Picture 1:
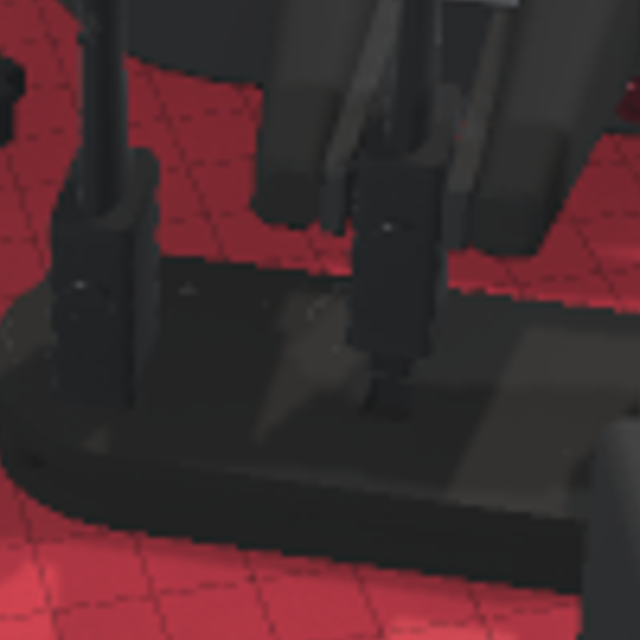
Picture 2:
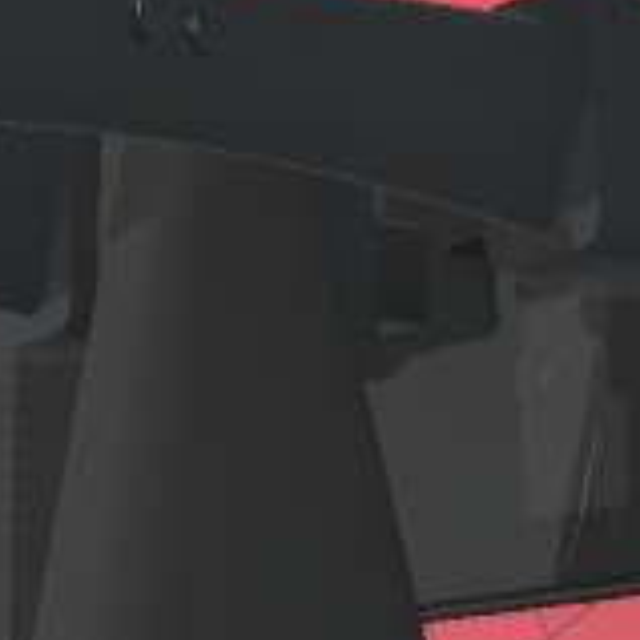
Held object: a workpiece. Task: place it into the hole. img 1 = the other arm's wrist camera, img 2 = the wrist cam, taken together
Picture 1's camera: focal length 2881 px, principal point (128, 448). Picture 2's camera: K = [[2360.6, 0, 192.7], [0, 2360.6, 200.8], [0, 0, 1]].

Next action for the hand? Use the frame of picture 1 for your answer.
It's lined up and straight, so slide it straight in.
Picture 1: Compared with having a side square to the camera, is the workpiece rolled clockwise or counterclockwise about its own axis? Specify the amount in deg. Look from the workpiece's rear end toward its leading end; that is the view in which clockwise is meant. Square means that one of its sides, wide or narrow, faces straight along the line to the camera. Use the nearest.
Hard to tell from this view: probably between 16° clockwise and 21° counterclockwise. I'd look again from closer, or from another side.
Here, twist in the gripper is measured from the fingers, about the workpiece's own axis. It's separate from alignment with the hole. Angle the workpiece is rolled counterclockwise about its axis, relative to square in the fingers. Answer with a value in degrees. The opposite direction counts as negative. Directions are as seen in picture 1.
2
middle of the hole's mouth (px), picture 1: (389, 399)
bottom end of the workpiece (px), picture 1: (393, 357)
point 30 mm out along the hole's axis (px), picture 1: (410, 118)
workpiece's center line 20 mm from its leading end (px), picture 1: (407, 170)
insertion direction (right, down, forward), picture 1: [0.00, 0.76, 0.65]
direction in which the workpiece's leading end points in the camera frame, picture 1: [0.00, 0.76, 0.65]
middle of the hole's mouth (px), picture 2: (470, 289)
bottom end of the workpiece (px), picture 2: (407, 280)
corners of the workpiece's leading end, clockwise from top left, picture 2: (381, 239), (429, 223), (434, 323), (385, 337)
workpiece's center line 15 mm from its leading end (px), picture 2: (192, 246)
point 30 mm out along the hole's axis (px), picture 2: (29, 218)
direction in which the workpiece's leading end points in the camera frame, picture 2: [0.81, 0.14, 0.56]
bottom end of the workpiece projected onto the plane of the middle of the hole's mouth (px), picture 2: (470, 290)
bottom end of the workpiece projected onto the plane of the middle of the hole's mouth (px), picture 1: (390, 398)
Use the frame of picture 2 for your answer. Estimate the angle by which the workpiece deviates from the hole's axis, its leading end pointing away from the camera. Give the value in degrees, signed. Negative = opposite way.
0
